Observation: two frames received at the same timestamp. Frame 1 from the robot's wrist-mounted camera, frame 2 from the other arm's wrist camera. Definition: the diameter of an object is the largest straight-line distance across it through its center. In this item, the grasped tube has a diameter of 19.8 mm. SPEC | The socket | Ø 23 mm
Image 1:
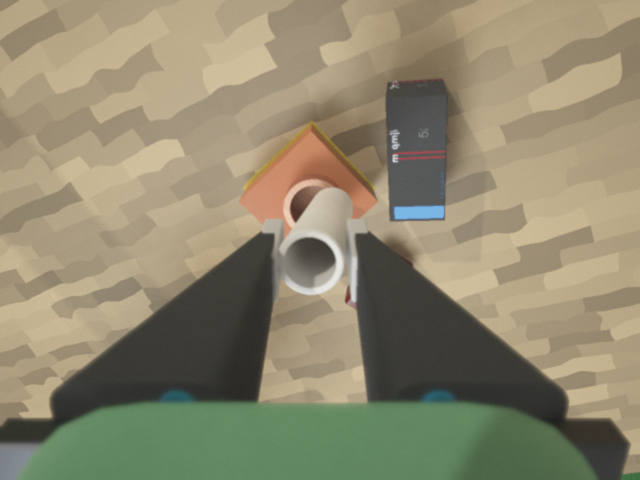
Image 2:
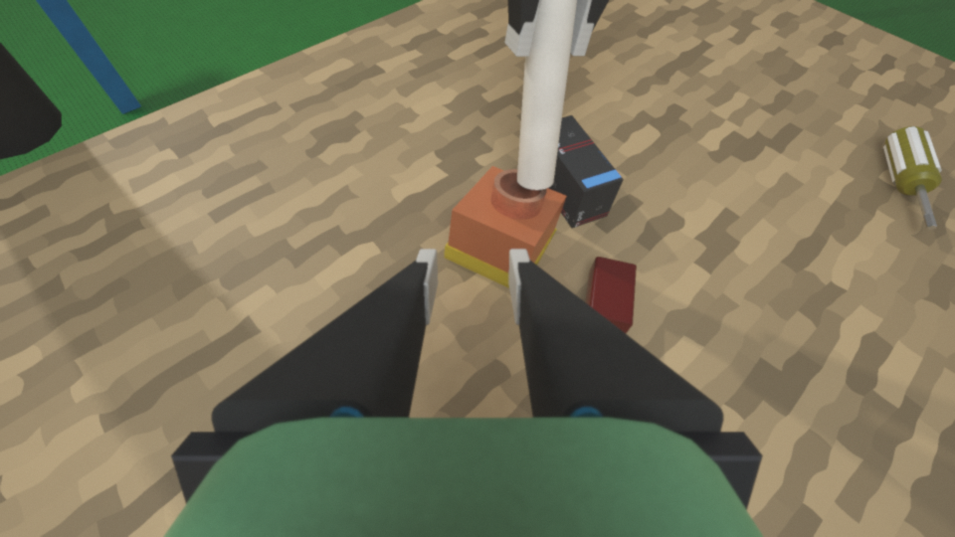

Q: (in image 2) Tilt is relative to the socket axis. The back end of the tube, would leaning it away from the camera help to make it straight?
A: No
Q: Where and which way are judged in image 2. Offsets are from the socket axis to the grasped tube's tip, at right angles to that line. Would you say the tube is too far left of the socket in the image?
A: No
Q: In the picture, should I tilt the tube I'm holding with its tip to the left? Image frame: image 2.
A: Yes
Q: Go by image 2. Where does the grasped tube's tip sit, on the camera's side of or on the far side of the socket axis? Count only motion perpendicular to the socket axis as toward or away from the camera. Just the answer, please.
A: far side
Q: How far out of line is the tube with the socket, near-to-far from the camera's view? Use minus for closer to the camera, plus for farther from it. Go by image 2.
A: +5.5 mm
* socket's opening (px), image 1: [313, 208]
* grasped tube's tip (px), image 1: [332, 208]
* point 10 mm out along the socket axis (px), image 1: [313, 215]
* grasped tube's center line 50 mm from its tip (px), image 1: [323, 230]
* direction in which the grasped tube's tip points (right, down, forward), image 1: [0.09, -0.23, 0.97]
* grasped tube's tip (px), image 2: [535, 179]
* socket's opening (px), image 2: [520, 185]
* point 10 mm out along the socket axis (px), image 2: [524, 169]
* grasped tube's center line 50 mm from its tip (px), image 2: [544, 87]
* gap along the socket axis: 1.7 mm
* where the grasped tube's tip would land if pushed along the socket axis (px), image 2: [534, 182]
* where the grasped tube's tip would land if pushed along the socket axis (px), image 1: [332, 207]
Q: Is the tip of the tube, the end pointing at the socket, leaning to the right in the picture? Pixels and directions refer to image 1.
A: Yes
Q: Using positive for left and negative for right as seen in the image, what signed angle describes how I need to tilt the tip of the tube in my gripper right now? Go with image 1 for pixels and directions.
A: 5.2°
